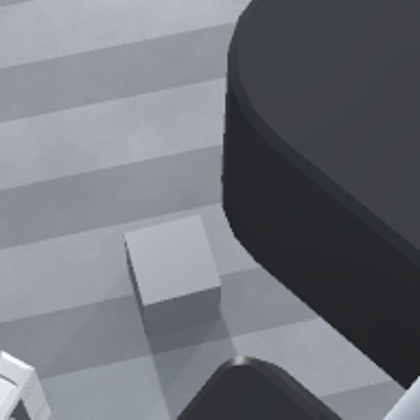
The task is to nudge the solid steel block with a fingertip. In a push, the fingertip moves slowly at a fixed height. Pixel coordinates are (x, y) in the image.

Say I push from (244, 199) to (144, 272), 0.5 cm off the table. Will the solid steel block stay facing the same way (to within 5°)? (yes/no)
no
